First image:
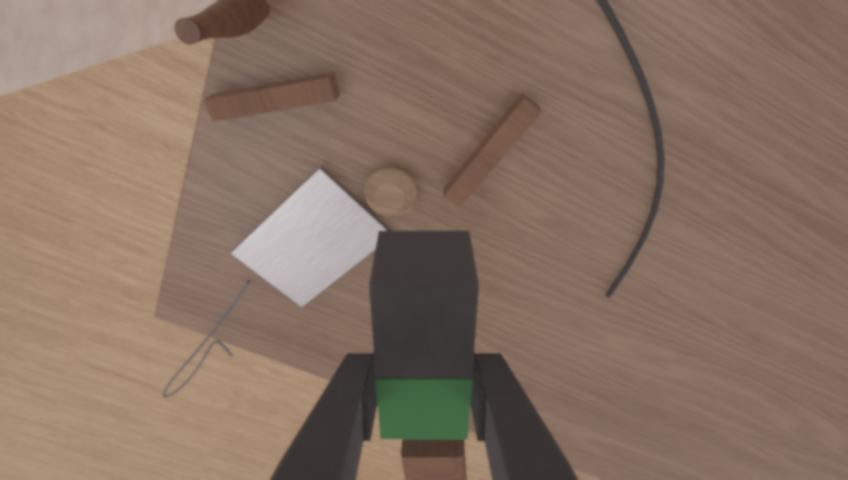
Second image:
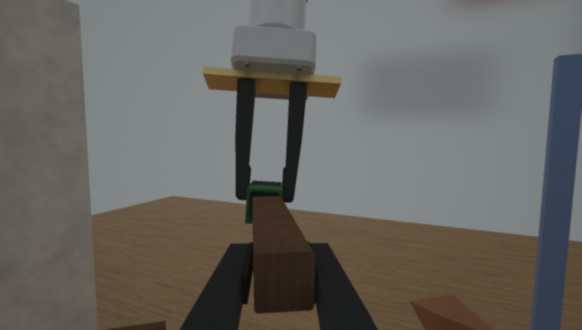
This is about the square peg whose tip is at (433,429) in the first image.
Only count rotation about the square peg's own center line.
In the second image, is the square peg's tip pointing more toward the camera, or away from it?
Away
